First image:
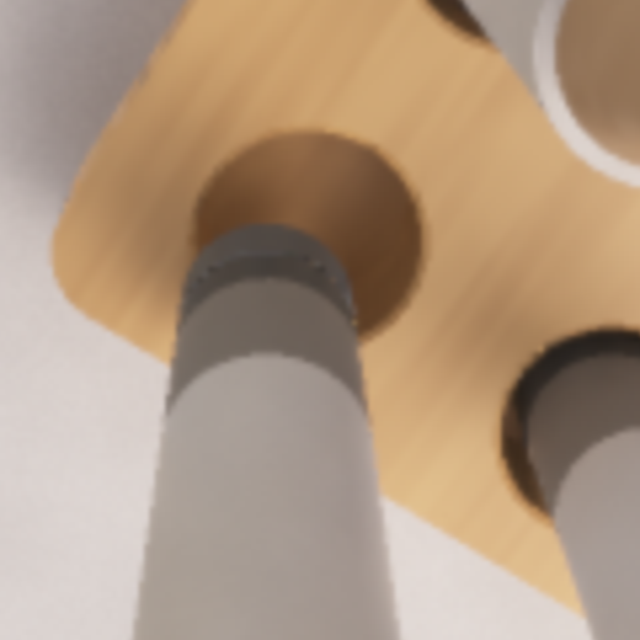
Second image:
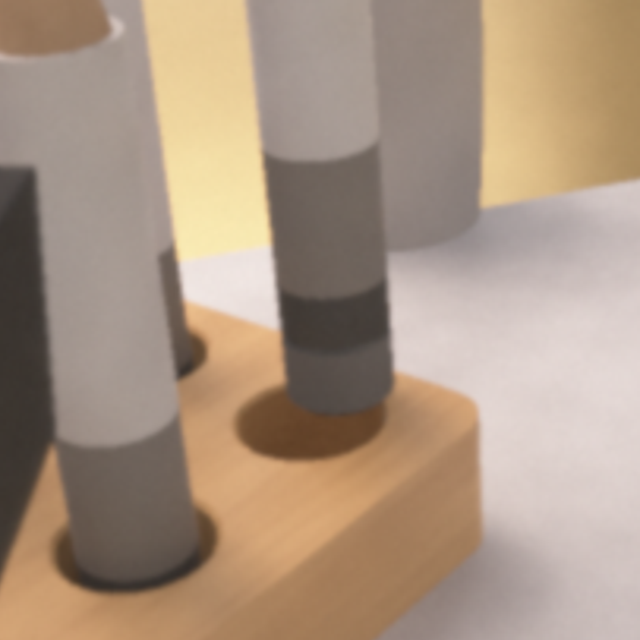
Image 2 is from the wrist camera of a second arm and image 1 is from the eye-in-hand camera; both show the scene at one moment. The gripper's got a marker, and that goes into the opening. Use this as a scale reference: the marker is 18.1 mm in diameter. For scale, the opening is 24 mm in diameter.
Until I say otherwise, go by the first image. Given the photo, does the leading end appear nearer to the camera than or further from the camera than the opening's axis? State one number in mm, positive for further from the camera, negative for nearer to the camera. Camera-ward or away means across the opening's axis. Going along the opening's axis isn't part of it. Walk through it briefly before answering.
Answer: The first image: leading end at (266, 303), opening at (309, 243)
The second image: leading end at (340, 390), opening at (310, 418)
Let g be the gap along the axis, d the offset away from the first image's camera, and s the offset to the right in the first image
s ≈ -4.7 mm
In the first image it looks 6.0 mm out along the axis: 0.26 g + 0.96 d + 0.04 s = 6.0
In the second image it looks 4.1 mm out along the axis: 0.85 g + 0.52 d + 0.07 s = 4.1
Solving: g = 1.5 mm, d = 6.0 mm
Final answer: 6.0

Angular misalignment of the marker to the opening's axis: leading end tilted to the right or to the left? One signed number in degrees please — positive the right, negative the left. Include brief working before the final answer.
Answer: Leading end at (266, 303)
50 mm back along its center line: (266, 482)
If it were straight, that would be at (266, 482)
The difference has a component of 0.0 px to the right
At about 12.33 px/mm, that's 0.0 / 12.33 = 0.0 mm
Its back end leans asin(0.0 / 50) = 0° that way
Final answer: 0

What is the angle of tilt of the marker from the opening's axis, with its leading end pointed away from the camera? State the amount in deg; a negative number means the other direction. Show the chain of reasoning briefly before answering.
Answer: If it were straight, the marker would be seen about 17° from end-on
It's seen about 17° from end-on
Its back end leans 17 - 17 = 0°
Final answer: 0
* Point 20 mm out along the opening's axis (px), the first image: (313, 297)
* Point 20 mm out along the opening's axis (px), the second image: (299, 309)
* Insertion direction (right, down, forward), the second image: [0.08, 0.87, 0.49]
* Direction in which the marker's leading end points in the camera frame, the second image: [0.08, 0.87, 0.49]
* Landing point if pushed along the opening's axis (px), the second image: (341, 398)
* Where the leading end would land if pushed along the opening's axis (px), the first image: (266, 299)

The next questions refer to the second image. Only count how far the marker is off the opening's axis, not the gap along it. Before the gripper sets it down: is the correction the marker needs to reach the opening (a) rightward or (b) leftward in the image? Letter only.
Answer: b
